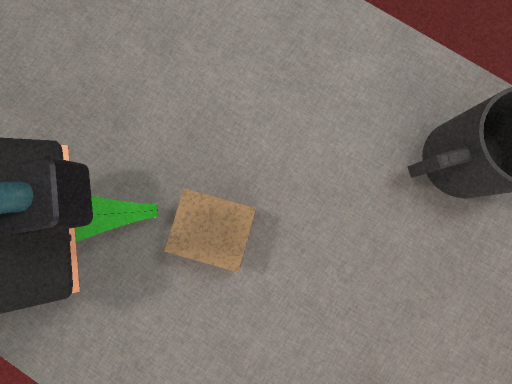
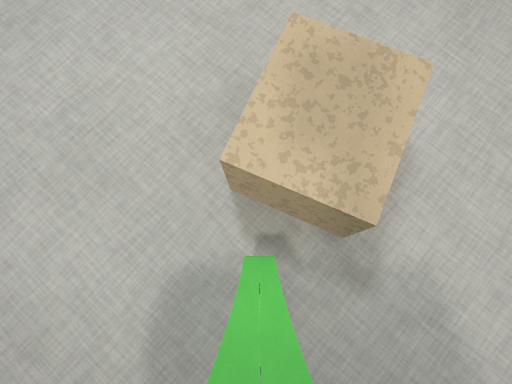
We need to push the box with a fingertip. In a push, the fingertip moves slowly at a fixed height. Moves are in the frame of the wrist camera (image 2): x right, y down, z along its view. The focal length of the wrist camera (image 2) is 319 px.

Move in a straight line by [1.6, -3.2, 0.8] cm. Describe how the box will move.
It slides along with almost no turn.

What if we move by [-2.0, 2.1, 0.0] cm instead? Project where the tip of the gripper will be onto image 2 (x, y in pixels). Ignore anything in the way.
[209, 314]
